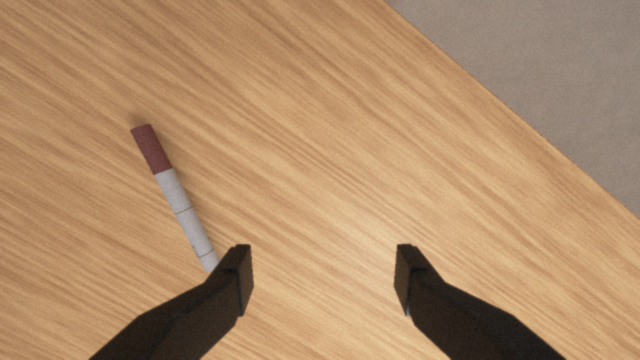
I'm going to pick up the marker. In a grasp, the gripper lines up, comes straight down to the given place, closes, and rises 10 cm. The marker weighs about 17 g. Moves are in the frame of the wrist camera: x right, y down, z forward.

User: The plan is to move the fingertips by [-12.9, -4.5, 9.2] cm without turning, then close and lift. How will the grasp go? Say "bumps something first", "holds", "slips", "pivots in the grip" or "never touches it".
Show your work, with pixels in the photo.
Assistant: Open fingertips: [132, 181] and [219, 181]
Their height above the table: 0.7 cm
Way in: clear.
The fingers overlap it by 0.9 cm from their tips.
Width at the pads: 2.2 cm
Once gripped, the pads press on it head-on.
Weight: about 17 g
Center of mass: [179, 201], 2.2 cm horizontally from the middle of where it's gripped
The pads can hold that.
Answer: holds

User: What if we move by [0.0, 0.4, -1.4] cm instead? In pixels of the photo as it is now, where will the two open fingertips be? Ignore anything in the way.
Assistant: [245, 284] and [402, 284]

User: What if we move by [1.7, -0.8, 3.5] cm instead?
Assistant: [291, 238] and [406, 237]

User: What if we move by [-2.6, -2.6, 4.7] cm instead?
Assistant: [233, 207] and [340, 207]

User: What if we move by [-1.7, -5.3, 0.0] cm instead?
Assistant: [220, 166] and [362, 166]

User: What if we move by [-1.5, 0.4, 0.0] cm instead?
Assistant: [223, 273] and [365, 273]

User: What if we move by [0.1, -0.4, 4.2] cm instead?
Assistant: [270, 240] and [379, 240]
